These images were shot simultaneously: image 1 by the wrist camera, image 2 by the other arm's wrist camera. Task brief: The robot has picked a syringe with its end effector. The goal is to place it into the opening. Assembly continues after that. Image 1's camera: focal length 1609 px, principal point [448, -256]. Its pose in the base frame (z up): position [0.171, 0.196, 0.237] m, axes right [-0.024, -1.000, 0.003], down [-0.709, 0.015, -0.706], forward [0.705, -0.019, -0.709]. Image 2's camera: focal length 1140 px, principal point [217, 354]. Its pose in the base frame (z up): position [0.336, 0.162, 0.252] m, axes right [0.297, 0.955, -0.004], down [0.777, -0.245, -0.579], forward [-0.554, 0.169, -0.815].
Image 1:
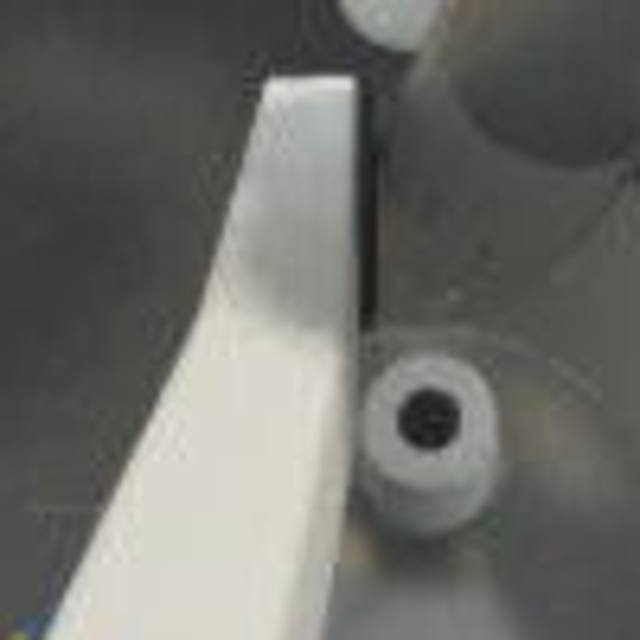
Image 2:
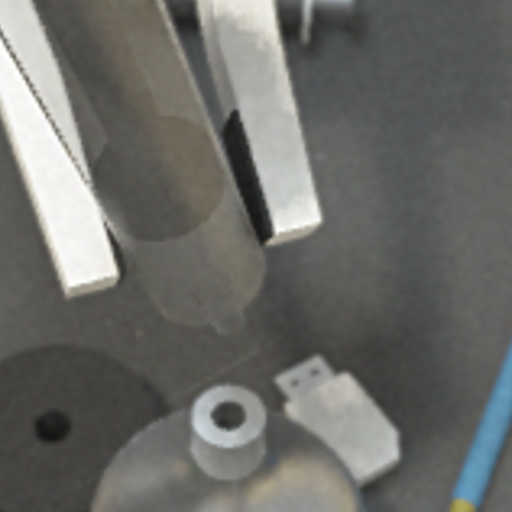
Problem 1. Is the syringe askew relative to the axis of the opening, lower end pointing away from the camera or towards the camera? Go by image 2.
Away
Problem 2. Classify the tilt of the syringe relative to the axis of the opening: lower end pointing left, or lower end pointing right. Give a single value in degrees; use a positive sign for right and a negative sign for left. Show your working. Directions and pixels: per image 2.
Lower end at [229, 322]
50 mm back along its center line: [125, 108]
If it were straight, that would be at [231, 75]
The difference has a component of 105.4 px left
At about 8.3 px/mm, that's 105.4 / 8.3 = 12.7 mm
Its upper end leans asin(12.7 / 50) = 15° that way, so its lower end points right
=> 15
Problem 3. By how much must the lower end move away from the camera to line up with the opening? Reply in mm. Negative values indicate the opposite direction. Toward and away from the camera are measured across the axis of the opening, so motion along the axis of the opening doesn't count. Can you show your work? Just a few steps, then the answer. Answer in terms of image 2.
Image 2: lower end at [229, 322], opening at [228, 415]
Image 1: lower end at [427, 284], opening at [429, 419]
Let g be the gap along the axis, d the offset away from image 2's camera, and s the offset to the right in image 2
s ≈ 0.0 mm
In image 2 it looks 14.6 mm out along the axis: 0.53 g + 0.85 d = 14.6
In image 1 it looks 10.5 mm out along the axis: 0.38 g - 0.88 d + 0.28 s = 10.5
Solving: g = 27.6 mm, d = 0.0 mm
=> 0.0
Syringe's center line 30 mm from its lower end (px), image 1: [536, 93]
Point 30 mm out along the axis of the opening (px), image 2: [229, 312]
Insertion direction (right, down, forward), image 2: [0.00, 0.58, 0.82]
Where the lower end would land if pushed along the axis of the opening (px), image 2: [229, 416]
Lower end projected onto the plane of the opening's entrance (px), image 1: [429, 418]
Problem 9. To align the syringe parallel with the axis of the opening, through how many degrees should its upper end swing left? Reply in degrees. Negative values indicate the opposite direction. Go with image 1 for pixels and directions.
15
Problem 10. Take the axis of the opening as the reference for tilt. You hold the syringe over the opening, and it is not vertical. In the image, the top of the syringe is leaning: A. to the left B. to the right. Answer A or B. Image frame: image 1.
B
